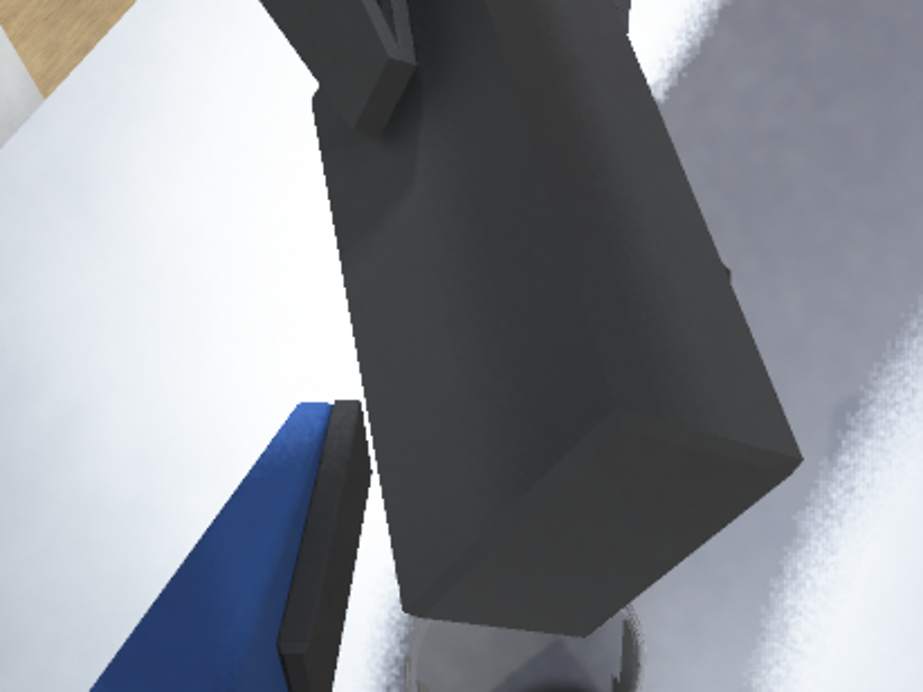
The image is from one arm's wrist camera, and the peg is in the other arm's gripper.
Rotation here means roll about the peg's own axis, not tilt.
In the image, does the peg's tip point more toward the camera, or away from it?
Toward

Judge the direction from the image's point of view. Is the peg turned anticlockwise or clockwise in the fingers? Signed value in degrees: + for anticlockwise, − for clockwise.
-6.0

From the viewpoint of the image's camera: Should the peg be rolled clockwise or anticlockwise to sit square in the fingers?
Anticlockwise

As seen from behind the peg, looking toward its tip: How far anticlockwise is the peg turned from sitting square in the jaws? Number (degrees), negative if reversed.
6.0

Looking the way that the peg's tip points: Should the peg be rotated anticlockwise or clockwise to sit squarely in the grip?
Clockwise
